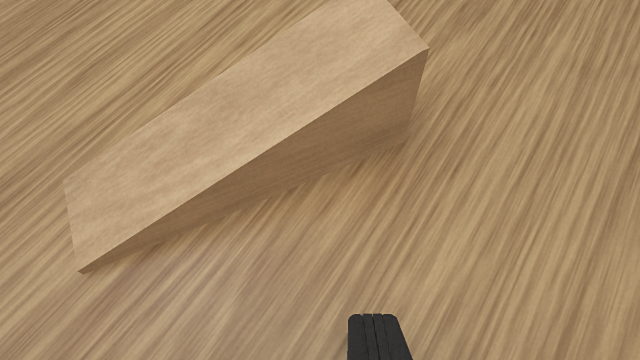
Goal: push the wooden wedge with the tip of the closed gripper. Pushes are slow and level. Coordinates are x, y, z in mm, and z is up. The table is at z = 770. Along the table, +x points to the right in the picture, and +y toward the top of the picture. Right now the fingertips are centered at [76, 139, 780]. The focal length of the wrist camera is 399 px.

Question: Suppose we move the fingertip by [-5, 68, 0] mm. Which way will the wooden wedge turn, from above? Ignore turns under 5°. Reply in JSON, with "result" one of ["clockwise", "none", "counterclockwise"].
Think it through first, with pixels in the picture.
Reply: The push goes from [371, 321] to [342, 96].
In the picture, it goes mostly up.
The center of mass is at [277, 120]. Projected to the push's height, it's at [278, 127].
The push's line passes right of the center of mass.
Pushing up, right of the center of mass, turns it counterclockwise.
Answer: {"result": "counterclockwise"}

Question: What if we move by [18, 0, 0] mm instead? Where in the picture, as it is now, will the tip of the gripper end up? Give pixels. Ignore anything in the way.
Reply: [449, 321]

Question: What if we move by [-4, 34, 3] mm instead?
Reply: [348, 186]
